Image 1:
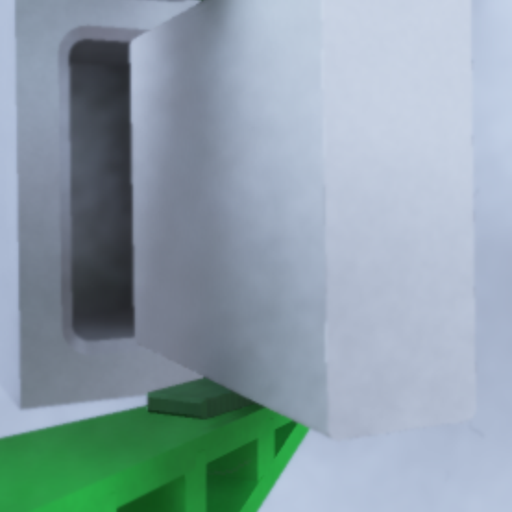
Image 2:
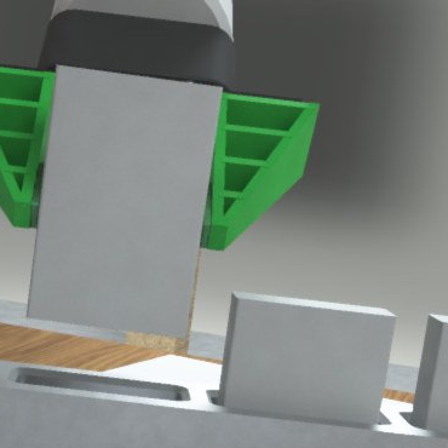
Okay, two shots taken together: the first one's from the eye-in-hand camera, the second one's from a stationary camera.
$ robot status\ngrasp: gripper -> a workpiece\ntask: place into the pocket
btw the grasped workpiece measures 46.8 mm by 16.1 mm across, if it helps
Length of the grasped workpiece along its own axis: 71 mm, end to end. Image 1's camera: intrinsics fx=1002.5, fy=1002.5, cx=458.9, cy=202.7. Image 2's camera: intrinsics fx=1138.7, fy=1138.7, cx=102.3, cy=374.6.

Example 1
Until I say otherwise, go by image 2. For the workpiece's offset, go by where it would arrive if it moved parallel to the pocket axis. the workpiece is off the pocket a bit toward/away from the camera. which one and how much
toward, 3.0 mm

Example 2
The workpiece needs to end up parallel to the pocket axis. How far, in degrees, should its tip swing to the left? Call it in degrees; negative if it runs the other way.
-1

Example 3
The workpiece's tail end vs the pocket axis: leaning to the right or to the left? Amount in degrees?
right, 1°
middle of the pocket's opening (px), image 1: (134, 190)
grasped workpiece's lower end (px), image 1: (185, 191)
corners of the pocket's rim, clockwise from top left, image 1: (70, 36), (191, 44), (194, 334), (74, 344)
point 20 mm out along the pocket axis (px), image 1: (168, 191)
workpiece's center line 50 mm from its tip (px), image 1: (312, 188)
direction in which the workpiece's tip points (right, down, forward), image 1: [-0.52, 0.00, 0.85]
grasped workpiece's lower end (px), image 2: (106, 324)
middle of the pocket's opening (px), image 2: (99, 383)
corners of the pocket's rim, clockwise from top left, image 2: (19, 367), (181, 386), (185, 400), (12, 380)
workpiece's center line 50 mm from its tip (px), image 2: (129, 153)
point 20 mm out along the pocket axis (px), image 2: (107, 318)
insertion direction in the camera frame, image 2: [-0.11, 0.97, 0.20]
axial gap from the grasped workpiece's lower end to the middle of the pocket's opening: 18.8 mm
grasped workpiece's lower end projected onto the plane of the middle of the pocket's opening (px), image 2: (99, 385)
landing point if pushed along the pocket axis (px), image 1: (152, 190)

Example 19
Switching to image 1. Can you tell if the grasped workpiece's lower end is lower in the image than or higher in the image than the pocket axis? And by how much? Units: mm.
lower, 0.1 mm
